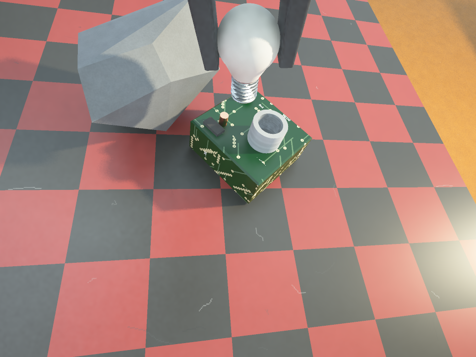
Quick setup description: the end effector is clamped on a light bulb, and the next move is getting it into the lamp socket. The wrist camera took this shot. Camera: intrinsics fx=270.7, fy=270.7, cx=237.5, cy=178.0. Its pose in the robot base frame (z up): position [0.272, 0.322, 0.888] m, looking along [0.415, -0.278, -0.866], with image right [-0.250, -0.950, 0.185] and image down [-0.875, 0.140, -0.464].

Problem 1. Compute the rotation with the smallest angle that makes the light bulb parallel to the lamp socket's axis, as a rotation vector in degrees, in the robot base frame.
[7, -3, 0]
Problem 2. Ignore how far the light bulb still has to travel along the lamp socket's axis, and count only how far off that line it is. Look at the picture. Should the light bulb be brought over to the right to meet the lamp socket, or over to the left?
right
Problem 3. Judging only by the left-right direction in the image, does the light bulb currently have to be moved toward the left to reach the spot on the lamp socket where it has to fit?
No
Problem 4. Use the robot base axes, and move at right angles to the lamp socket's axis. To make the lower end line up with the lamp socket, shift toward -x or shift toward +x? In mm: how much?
9.4 mm -x
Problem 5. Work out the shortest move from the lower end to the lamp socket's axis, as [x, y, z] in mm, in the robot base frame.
[-9.4, -13.8, 0.0]
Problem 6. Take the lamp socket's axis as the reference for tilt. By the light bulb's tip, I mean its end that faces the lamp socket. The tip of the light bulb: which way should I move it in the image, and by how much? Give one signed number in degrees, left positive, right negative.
8°
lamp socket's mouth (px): (270, 123)
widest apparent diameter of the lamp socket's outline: 26 px
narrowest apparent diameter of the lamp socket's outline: 19 px
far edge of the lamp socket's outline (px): (273, 114)
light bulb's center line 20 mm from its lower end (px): (247, 56)
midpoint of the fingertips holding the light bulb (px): (248, 54)
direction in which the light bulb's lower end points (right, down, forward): [-0.05, 0.49, 0.87]
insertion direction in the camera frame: [-0.19, 0.46, 0.87]
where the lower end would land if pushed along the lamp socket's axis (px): (239, 110)
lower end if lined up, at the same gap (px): (277, 108)
